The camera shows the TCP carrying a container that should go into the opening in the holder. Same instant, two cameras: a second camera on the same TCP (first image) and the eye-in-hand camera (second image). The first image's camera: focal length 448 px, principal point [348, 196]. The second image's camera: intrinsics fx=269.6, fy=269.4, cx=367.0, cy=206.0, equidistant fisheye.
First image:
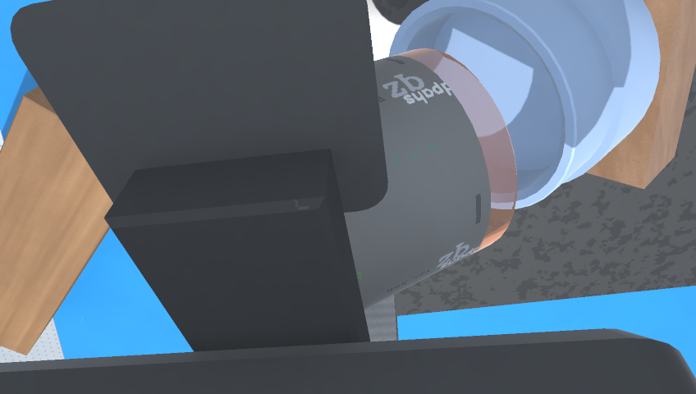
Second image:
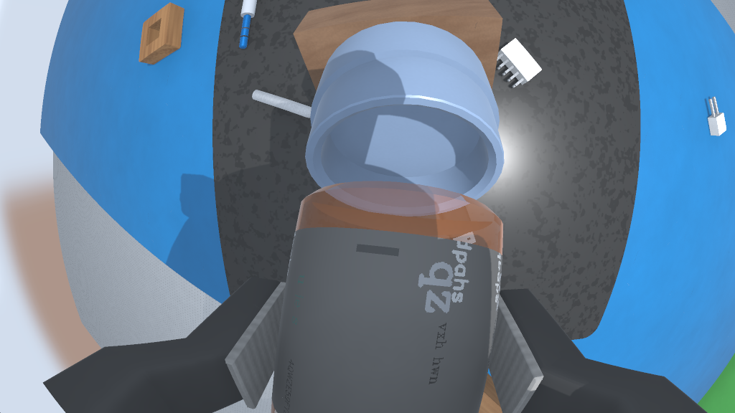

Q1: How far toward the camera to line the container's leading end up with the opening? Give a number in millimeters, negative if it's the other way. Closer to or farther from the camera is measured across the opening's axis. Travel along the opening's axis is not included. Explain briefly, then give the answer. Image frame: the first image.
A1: The first image: leading end at [444, 150], opening at [465, 113]
The second image: leading end at [401, 216], opening at [404, 174]
Let g be the gap along the axis, d the offset away from the first image's camera, and s the offset downward in the first image
s ≈ 4.8 mm
In the first image it looks 8.4 mm out along the axis: 0.72 g + 0.69 d - 0.02 s = 8.4
In the second image it looks -0.4 mm across the axis (right is positive): 0.68 d + 0.73 s = -0.4
Solving: g = 17.3 mm, d = -5.7 mm
Answer: -5.7
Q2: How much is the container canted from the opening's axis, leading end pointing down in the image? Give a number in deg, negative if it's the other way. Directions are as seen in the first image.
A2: 11
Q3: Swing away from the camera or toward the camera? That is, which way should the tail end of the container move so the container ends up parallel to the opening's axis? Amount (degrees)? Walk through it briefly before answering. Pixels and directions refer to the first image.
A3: Leading end at [444, 150]
10 mm back along its center line: [410, 164]
If it were straight, that would be at [415, 170]
The difference has a component of 2.2 px away from the camera
At about 2.54 px/mm, that's 2.2 / 2.54 = 0.9 mm
Its tail end leans asin(0.9 / 10) = 5° that way, so its leading end points toward the camera
Answer: Toward, 5°
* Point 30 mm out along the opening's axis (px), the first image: [384, 165]
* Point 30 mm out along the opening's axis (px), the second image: [401, 273]
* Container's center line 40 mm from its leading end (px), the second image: [379, 378]
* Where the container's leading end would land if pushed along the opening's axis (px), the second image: [403, 158]
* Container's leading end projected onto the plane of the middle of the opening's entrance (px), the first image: [489, 119]
